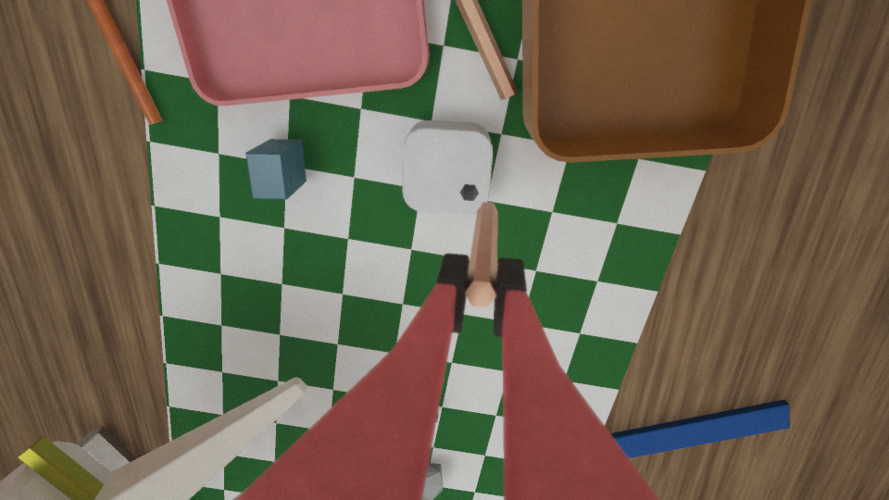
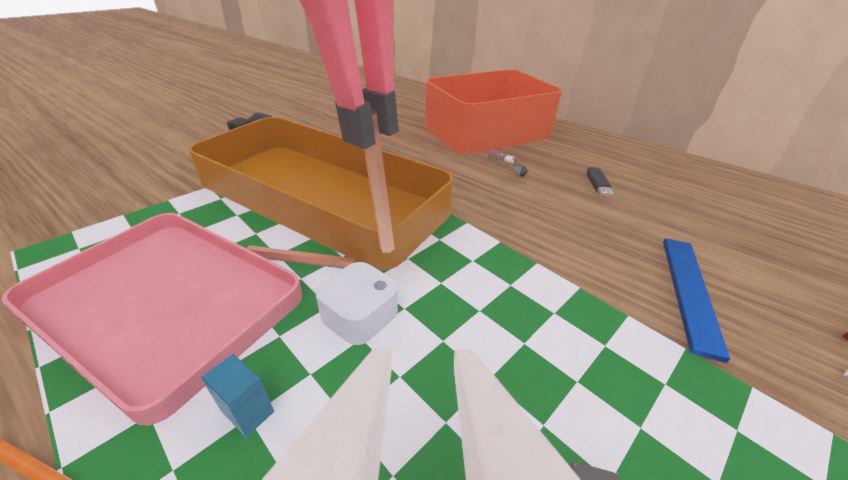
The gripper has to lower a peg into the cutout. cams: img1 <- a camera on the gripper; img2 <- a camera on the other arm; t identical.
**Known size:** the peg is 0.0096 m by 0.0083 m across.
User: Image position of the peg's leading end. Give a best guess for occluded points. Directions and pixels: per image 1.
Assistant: (487, 210)

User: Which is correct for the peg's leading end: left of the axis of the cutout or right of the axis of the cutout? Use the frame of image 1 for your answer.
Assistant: right

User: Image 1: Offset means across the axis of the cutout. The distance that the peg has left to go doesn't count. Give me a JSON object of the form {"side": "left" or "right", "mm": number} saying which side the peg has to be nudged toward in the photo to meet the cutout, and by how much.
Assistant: {"side": "left", "mm": 8.1}

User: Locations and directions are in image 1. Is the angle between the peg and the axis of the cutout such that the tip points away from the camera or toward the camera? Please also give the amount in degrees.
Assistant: away, 3 degrees

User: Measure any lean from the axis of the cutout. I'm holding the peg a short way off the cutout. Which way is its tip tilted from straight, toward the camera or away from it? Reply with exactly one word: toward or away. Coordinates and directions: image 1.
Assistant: away

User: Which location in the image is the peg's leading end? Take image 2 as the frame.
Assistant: (387, 248)

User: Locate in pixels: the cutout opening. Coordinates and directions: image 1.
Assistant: (469, 192)

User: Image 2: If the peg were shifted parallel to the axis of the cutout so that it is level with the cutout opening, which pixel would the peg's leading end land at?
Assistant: (388, 278)

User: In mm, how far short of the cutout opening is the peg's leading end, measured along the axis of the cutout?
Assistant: 27.5 mm

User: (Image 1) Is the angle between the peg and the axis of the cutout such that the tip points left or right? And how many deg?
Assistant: right, 4 degrees

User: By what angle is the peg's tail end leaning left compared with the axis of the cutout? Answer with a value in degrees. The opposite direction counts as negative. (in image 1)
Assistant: 4

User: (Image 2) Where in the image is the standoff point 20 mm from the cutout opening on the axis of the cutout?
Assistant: (379, 263)

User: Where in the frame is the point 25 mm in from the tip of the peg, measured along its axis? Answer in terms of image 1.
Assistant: (486, 227)

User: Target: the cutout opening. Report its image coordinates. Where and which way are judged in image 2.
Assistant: (380, 285)

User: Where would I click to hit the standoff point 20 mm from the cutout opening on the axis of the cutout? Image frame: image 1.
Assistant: (469, 205)

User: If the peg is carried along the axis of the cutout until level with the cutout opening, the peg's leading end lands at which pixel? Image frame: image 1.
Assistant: (485, 193)

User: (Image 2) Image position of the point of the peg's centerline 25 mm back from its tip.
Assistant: (382, 217)

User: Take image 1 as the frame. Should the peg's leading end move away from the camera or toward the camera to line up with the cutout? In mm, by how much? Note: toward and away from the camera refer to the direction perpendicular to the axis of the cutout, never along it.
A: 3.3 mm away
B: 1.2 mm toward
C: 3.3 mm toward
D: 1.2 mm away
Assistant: B

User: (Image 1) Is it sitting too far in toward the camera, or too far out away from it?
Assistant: Too far out away from it
